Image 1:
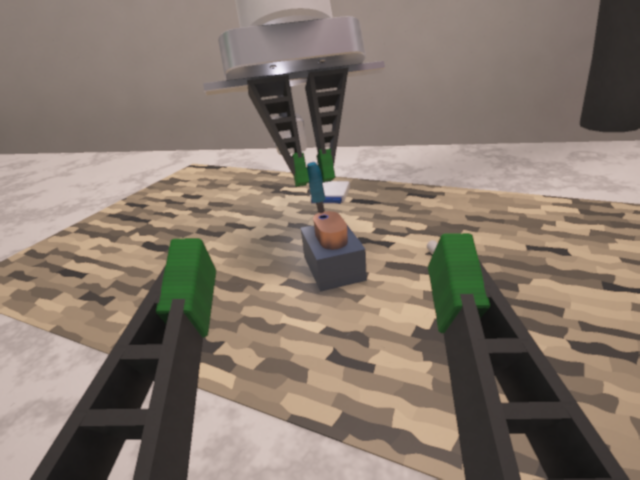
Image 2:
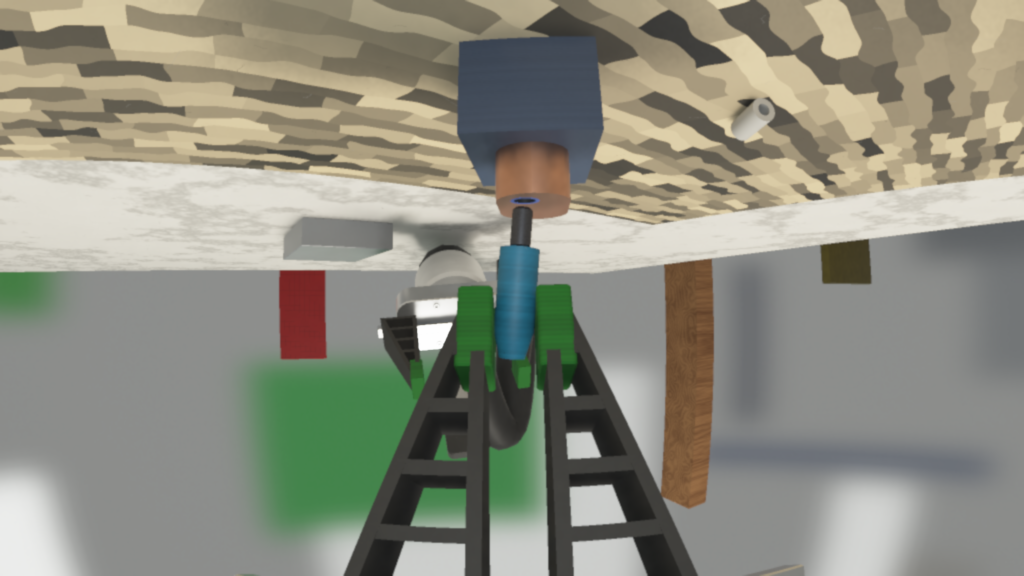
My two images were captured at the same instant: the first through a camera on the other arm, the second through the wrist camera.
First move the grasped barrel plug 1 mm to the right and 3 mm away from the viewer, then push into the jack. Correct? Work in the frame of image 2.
Not yet. Swing the grasped barrel plug's tail end 5.4° to the right, pivoting on its leading end. Then make that move, and slide it straight in.

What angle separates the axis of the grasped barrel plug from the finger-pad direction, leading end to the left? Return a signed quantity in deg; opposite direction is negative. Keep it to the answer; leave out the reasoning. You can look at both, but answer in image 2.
-5.4

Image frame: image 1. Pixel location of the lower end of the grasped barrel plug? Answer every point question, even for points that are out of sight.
[321, 212]

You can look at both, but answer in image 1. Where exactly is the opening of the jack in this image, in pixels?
[323, 216]

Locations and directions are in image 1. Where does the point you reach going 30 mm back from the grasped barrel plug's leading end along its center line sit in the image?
[314, 176]

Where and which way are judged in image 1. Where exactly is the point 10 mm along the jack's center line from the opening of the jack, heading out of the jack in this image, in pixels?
[322, 205]

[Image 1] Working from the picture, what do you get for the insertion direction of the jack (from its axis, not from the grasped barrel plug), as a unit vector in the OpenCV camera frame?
[0.09, 0.87, 0.49]

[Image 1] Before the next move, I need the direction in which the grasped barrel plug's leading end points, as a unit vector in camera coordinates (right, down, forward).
[0.18, 0.84, 0.50]

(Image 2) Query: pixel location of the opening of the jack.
[524, 200]

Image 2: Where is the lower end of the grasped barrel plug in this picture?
[523, 207]

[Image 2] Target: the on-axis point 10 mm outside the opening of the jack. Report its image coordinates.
[525, 236]

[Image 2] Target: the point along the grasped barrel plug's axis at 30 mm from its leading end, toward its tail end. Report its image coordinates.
[514, 321]

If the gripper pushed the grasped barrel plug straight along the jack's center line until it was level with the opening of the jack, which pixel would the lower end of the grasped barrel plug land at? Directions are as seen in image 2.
[522, 198]

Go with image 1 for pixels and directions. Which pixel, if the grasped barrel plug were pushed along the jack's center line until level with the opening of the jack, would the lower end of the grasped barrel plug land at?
[321, 215]
